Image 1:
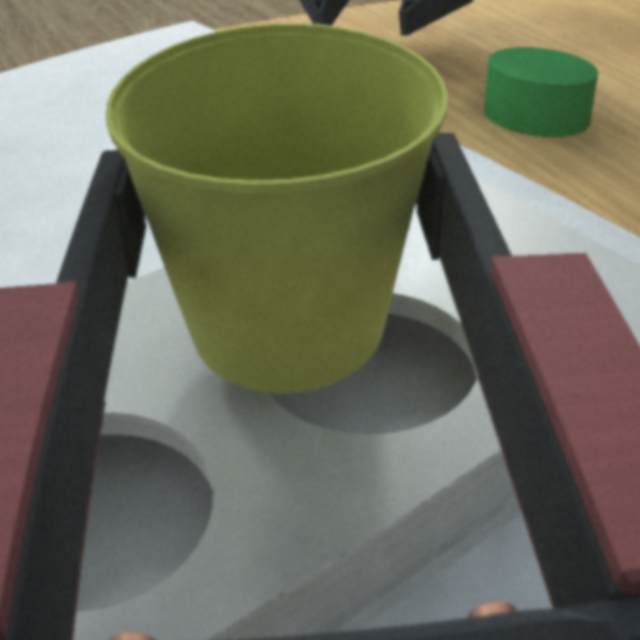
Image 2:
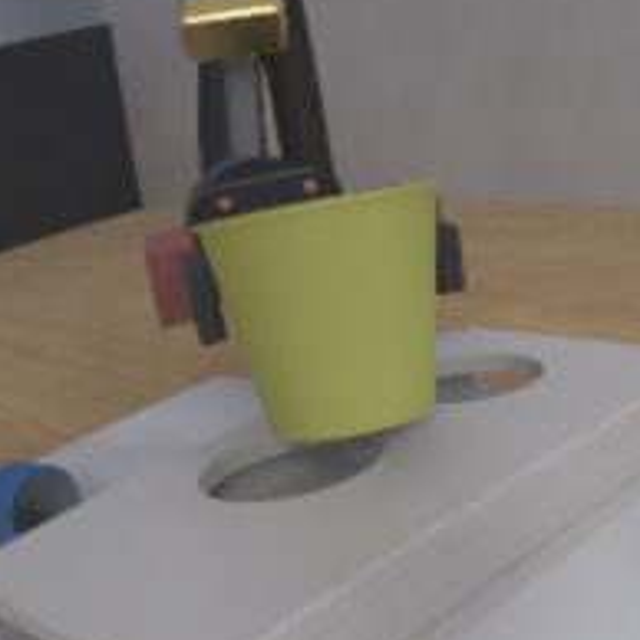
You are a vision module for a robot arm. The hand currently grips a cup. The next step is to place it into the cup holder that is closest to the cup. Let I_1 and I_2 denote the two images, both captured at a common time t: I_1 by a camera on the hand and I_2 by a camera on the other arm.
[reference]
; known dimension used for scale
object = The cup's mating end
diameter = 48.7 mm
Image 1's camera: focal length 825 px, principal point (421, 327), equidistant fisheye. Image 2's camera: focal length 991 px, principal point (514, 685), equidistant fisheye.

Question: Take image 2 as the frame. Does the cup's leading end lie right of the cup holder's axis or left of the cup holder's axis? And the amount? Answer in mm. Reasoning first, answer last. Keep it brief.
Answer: Lower end at (353, 416), cup holder at (290, 460)
Gap along the axis ≈ 10.2 mm
Pushed straight in, it lands at (358, 447)
Its miss has a component of 69.2 px right
Scale that way ≈ 3.36 px/mm
Offset = 69.2 / 3.36 = 20.6 mm
=> Right, 20.6 mm

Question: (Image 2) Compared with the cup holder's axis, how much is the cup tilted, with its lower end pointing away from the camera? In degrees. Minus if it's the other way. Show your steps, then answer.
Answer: If it were straight, the cup would be seen about 72° from end-on
It's seen about 77° from end-on
Its back end leans 77 - 72 = 5° away from the camera, so its lower end points towards the camera
=> -5
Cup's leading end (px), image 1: (287, 320)
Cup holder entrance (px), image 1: (368, 355)
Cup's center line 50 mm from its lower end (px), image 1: (278, 149)
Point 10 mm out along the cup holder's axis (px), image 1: (368, 324)
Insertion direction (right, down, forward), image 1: [-0.05, 0.79, 0.61]
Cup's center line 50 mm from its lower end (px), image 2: (323, 250)
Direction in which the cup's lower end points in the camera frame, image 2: [0.13, 0.86, 0.49]
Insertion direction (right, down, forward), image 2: [0.09, 0.81, 0.58]
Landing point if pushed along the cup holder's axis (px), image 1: (289, 352)

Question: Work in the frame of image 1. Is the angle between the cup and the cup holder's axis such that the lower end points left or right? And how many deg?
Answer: 0°

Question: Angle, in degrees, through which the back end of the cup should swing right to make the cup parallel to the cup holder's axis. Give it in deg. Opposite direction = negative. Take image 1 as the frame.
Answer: 0
